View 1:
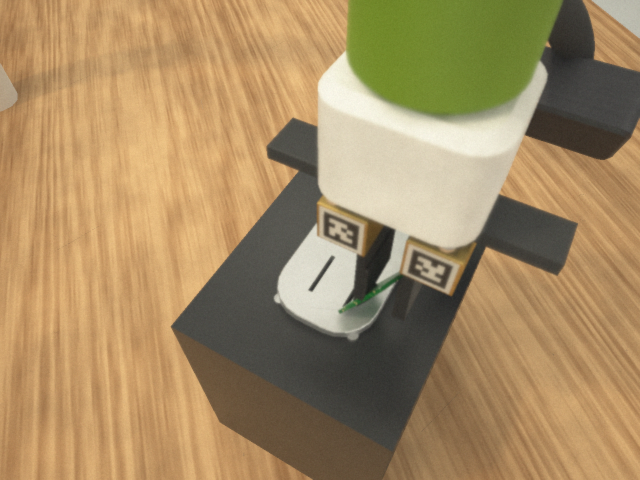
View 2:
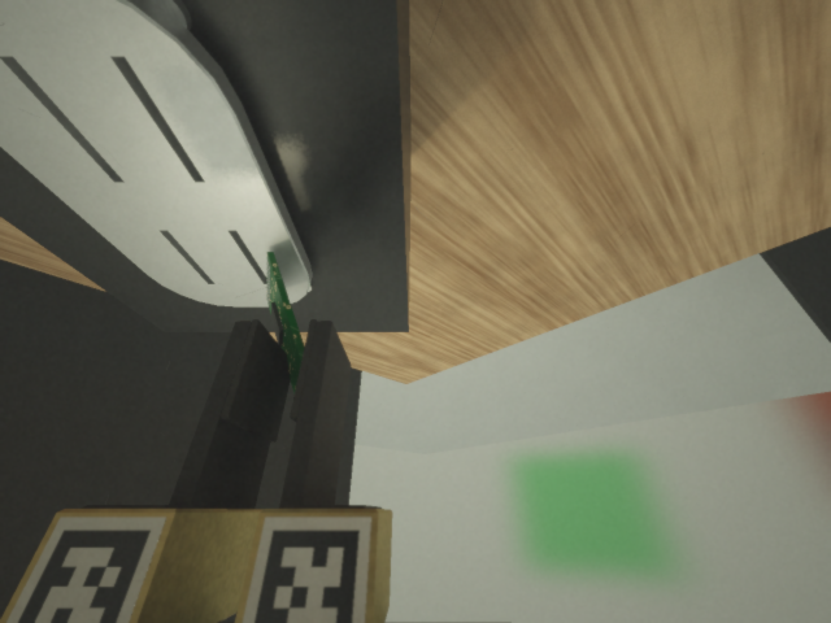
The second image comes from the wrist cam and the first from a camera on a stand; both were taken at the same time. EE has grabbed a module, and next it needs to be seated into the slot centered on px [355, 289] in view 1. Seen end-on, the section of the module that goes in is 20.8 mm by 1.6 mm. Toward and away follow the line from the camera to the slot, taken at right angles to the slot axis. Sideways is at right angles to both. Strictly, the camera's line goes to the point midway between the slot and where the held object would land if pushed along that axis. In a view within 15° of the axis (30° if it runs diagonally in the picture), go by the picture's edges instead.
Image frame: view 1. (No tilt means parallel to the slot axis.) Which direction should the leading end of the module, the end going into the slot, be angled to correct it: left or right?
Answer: right
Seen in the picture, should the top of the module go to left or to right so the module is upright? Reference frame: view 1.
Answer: left
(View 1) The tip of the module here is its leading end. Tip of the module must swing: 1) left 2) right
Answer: 2
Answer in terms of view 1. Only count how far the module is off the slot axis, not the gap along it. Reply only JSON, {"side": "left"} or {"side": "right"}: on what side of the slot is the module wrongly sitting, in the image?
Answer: {"side": "right"}
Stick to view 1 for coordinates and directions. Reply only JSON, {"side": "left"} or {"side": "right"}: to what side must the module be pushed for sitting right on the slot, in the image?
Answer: {"side": "left"}
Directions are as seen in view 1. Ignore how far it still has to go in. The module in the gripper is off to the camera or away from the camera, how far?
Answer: To the camera, 6.3 mm.
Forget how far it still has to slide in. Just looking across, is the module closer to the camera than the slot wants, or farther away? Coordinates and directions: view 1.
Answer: closer
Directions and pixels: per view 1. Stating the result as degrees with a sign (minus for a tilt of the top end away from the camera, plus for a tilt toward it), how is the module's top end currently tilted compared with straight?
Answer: +14°
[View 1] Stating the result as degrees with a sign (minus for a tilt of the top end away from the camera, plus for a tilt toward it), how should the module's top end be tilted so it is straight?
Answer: -14°
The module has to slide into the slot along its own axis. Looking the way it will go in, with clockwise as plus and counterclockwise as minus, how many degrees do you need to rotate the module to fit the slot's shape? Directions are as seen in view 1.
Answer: -22°
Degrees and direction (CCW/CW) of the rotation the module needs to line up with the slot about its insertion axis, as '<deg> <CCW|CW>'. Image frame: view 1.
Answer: 22 CCW
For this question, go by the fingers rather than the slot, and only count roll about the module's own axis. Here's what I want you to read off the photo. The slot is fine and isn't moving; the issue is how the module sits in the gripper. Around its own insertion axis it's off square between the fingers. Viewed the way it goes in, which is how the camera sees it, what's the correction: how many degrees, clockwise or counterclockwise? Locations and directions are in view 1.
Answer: 23 degrees counterclockwise
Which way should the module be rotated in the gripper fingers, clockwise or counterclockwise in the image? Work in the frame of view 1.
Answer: Counterclockwise
